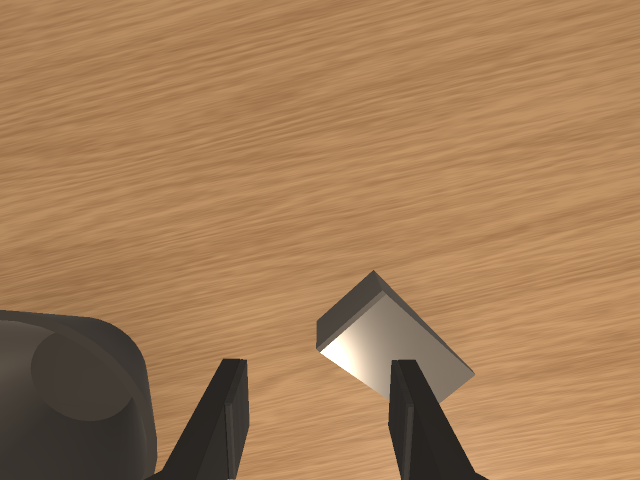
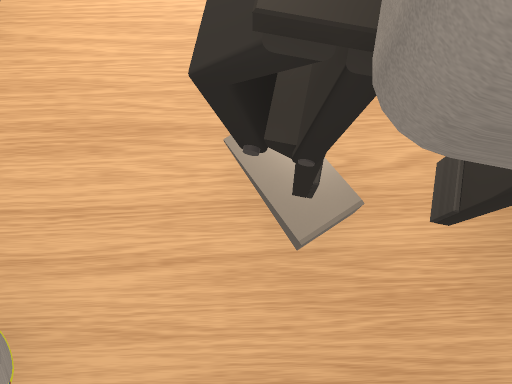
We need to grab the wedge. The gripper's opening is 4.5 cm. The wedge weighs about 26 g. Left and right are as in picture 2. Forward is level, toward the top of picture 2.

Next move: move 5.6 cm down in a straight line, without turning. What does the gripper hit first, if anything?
The wedge
